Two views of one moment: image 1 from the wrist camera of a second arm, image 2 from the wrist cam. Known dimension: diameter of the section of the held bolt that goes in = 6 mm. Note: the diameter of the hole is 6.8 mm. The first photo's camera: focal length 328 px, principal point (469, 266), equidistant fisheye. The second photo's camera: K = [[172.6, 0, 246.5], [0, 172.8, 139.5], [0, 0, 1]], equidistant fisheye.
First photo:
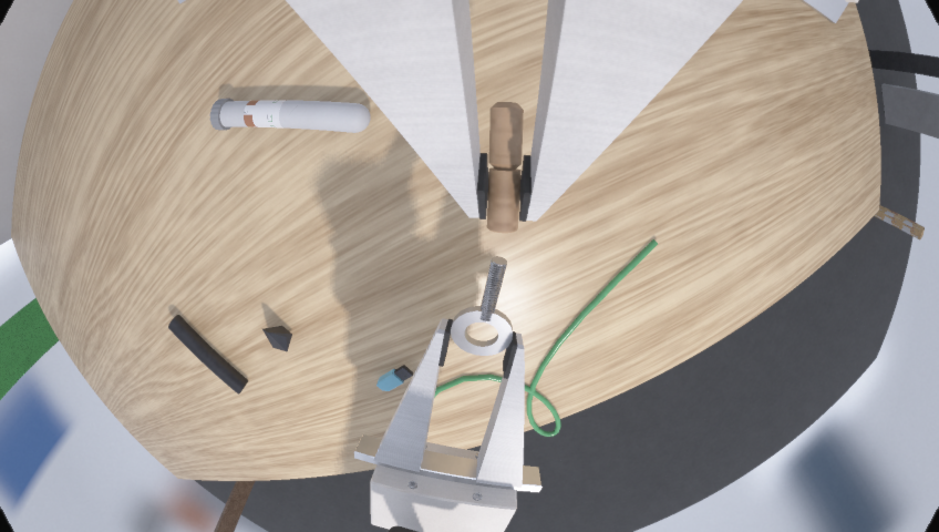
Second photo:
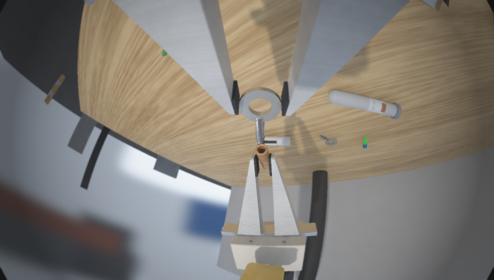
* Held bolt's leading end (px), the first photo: (499, 260)
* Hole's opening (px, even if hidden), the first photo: (502, 228)
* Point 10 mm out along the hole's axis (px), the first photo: (500, 256)
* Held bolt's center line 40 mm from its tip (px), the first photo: (480, 339)
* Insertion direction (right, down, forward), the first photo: [0.02, -0.92, -0.38]
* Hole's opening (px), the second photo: (261, 149)
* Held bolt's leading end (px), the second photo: (259, 140)
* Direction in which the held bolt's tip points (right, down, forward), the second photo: [0.05, 0.60, 0.80]
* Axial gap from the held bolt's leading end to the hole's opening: 12 mm
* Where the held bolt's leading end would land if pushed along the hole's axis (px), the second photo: (261, 146)
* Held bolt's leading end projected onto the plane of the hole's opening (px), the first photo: (501, 227)
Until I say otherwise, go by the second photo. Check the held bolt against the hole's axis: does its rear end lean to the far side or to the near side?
Far side
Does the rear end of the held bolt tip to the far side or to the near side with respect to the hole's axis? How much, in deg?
Far side, 6.8°
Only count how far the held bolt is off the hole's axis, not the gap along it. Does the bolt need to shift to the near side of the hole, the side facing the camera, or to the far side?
near
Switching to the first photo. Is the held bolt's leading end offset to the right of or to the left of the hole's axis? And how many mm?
0 mm
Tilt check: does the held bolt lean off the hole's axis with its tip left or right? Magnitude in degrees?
Right, 9.0°
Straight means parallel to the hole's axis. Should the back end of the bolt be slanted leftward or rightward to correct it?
It should be slanted rightward.
